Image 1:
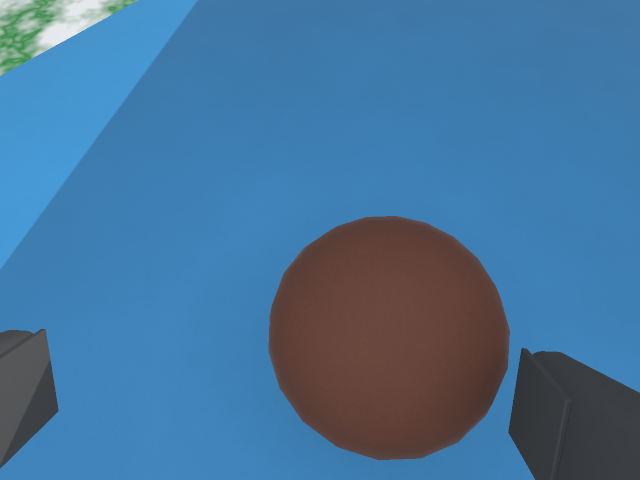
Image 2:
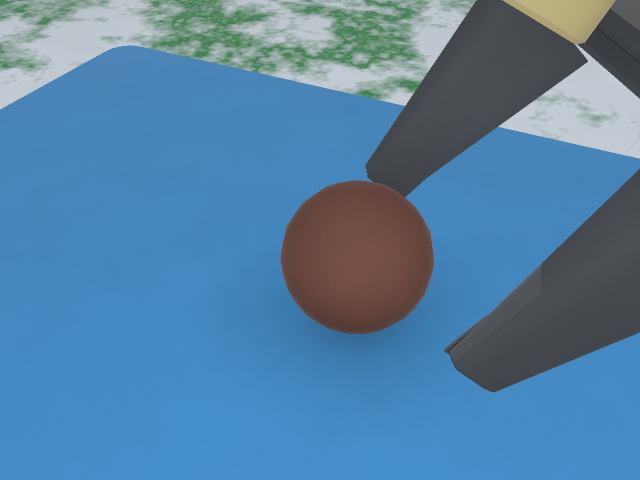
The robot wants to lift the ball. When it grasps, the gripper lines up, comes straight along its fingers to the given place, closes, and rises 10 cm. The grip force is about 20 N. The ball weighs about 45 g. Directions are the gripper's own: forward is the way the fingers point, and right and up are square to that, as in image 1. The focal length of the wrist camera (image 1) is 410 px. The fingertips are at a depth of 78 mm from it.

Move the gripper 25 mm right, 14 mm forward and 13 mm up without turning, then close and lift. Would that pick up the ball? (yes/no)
yes
